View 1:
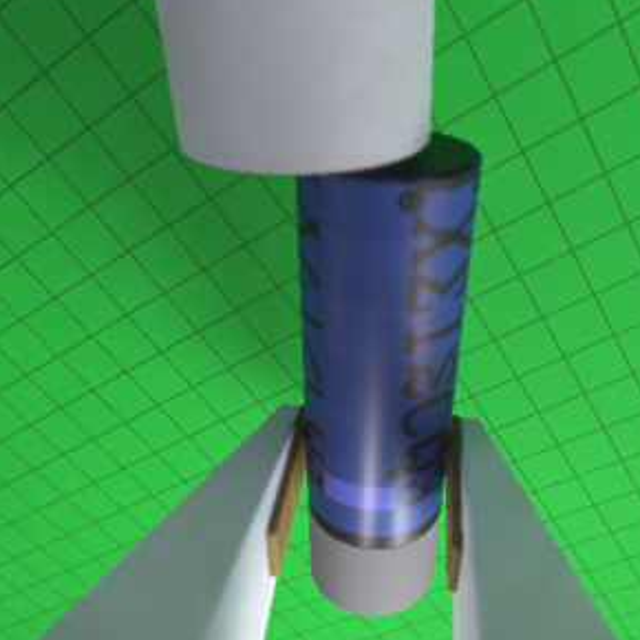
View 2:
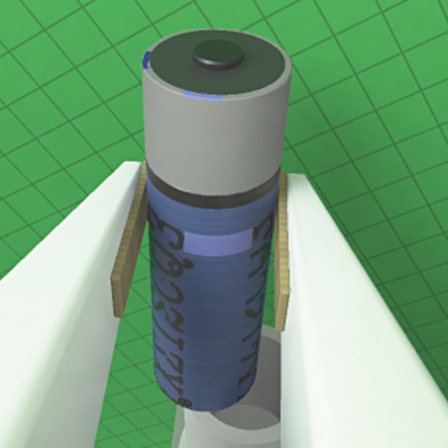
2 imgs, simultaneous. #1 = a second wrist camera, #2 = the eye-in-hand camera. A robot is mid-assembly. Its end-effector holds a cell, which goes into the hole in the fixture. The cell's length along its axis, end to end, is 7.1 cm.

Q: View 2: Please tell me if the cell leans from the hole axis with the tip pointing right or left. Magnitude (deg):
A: left, 2°

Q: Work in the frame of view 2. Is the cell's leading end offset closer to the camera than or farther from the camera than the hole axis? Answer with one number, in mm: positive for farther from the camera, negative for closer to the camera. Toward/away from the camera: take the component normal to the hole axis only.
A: 2

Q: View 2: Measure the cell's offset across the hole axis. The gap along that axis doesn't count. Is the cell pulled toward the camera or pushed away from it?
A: pushed

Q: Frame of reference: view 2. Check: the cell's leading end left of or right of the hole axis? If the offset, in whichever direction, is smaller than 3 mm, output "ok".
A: left

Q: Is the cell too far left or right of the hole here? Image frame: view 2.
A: left

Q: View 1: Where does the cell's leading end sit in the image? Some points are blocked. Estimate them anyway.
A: [389, 148]

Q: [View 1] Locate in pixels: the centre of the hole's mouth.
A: [306, 135]

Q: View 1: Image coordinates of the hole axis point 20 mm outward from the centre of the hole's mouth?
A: [317, 297]

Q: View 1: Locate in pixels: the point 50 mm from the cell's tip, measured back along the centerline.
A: [376, 476]

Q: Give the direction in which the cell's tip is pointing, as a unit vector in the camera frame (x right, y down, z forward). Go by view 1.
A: [0.03, -0.83, -0.55]

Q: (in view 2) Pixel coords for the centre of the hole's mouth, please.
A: [249, 377]

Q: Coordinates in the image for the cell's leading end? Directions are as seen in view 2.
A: [205, 363]

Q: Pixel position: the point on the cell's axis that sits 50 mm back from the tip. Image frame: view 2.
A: [213, 171]

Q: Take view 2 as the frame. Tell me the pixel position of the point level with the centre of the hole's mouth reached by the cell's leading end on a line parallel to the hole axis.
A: [205, 368]

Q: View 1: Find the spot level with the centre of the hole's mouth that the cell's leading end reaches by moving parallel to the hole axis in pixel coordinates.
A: [389, 133]
